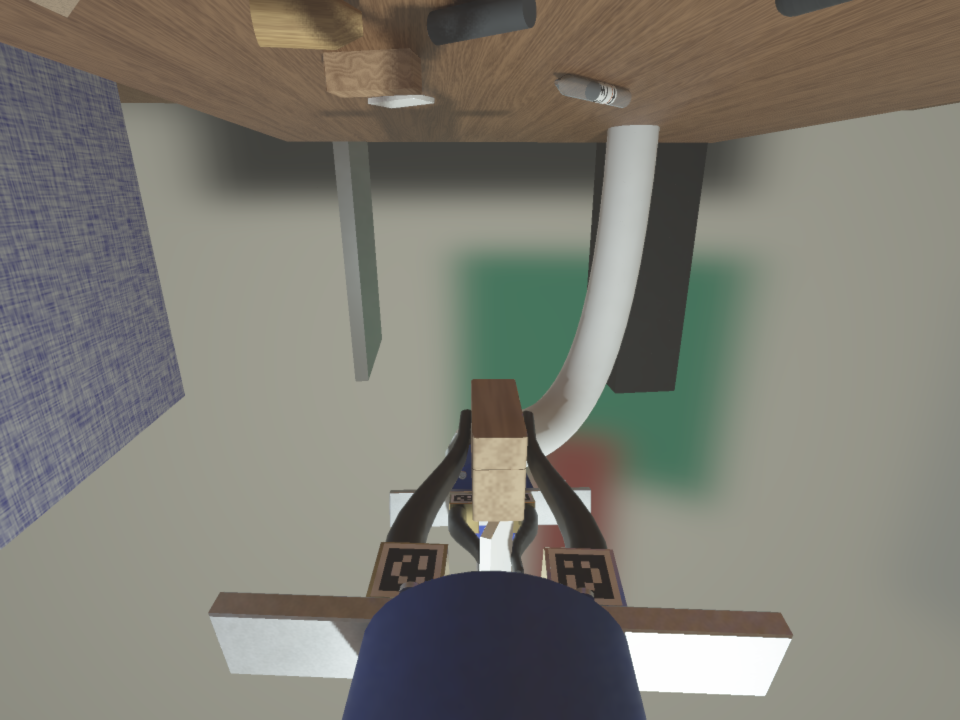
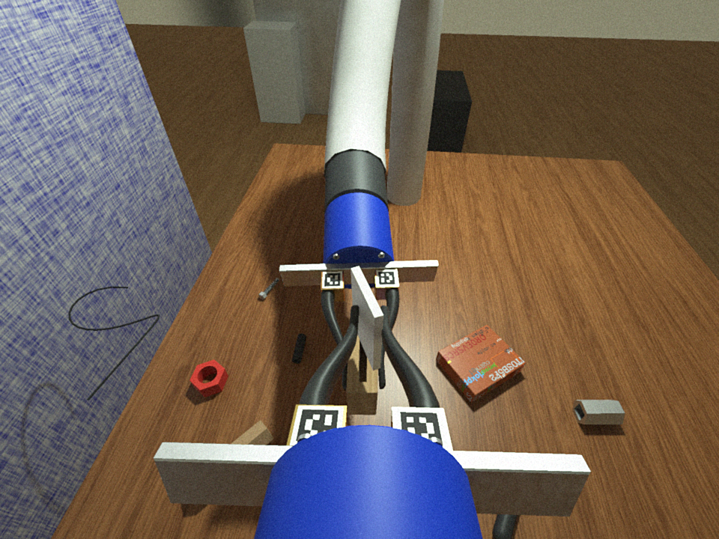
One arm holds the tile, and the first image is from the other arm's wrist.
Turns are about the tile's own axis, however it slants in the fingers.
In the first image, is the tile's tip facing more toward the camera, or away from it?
Toward
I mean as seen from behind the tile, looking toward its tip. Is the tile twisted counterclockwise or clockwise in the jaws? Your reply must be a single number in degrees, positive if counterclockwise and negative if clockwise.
22
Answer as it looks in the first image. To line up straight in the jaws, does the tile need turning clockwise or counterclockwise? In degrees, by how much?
22° counterclockwise
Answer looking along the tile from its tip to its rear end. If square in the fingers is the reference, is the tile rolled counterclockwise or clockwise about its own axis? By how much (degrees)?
22° clockwise
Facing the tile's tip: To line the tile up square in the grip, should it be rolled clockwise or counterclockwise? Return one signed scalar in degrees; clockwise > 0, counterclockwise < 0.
-22
